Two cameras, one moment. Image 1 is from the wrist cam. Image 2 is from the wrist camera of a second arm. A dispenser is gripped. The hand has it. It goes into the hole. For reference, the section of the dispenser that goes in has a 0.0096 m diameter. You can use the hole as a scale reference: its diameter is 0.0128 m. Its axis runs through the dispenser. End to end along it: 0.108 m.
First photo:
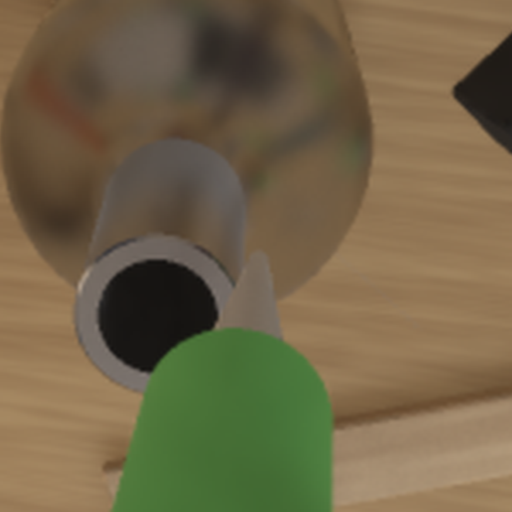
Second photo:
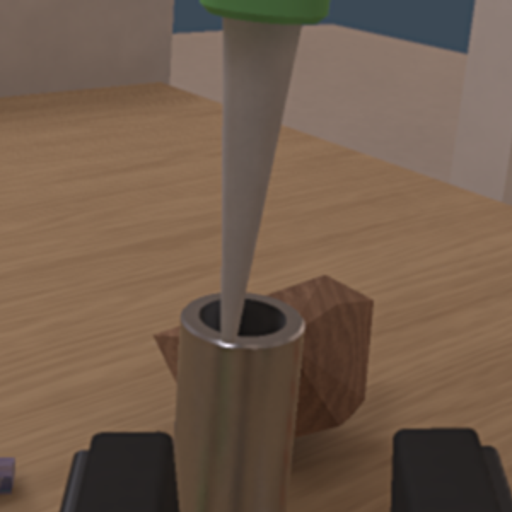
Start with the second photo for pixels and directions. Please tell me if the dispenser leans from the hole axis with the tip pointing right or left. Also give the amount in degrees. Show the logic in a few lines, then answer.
Tip at [228, 341]
30 mm back along its center line: [252, 118]
If it were straight, that would be at [244, 119]
The difference has a component of 7.6 px right
At about 8.21 px/mm, that's 7.6 / 8.21 = 0.9 mm
Its back end leans asin(0.9 / 30) = 2° that way, so its tip points left
Answer: 2 degrees left

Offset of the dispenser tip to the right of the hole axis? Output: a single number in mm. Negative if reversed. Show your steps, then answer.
Tip at [228, 341], hole at [242, 316]
Gap along the axis ≈ 2.3 mm
Pushed straight in, it lands at [227, 357]
Its miss has a component of 12.6 px left
Scale that way ≈ 7.26 px/mm
Offset = 12.6 / 7.26 = 1.7 mm
Answer: -1.7

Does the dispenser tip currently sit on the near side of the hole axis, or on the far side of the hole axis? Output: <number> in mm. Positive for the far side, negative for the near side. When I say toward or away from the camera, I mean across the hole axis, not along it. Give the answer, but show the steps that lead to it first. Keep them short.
The second photo: tip at [228, 341], hole at [242, 316]
The first photo: tip at [258, 259], hole at [157, 317]
Let g be the gap along the axis, d the offset away from the second photo's camera, and s the offset to the right in the second photo
s ≈ -1.7 mm
In the second photo it looks -3.4 mm out along the axis: 0.9 g + 0.43 d = -3.4
In the first photo it looks 9.3 mm across the axis (right is positive): -0.63 d - 0.78 s = 9.3
Solving: g = 2.3 mm, d = -12.7 mm
Answer: -12.7

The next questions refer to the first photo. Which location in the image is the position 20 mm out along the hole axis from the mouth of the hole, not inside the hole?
[147, 385]

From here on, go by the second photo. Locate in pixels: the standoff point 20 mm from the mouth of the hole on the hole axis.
[253, 184]

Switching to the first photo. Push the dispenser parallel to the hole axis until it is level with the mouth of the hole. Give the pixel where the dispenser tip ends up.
[258, 253]

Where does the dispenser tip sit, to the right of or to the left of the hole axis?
right
